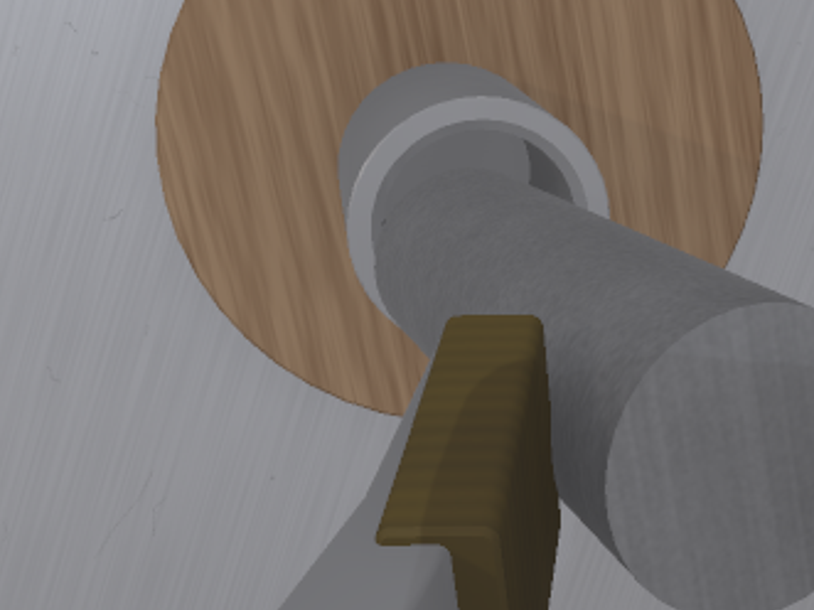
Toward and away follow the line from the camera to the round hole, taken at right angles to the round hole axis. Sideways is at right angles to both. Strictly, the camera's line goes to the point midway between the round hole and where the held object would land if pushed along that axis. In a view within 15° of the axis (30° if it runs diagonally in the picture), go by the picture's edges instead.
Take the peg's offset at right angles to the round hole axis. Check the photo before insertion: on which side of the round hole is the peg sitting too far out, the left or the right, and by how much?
The left, 5 mm
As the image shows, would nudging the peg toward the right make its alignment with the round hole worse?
No
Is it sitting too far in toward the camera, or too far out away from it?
Too far out away from it
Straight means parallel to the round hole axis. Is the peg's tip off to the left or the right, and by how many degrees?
The left, 9°
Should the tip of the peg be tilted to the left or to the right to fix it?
The tip should be tilted to the right.
